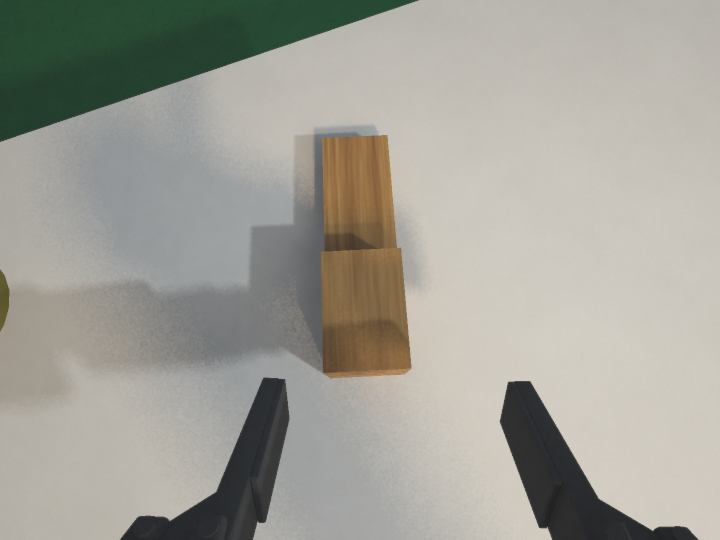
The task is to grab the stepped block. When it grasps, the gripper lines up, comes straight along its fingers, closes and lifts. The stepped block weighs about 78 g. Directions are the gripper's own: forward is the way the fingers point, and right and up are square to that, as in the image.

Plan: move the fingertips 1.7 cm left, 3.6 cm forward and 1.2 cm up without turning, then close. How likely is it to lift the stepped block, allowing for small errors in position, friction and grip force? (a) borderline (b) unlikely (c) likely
b

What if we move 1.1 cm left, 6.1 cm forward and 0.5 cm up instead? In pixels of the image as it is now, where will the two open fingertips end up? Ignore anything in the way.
(287, 301) and (445, 303)
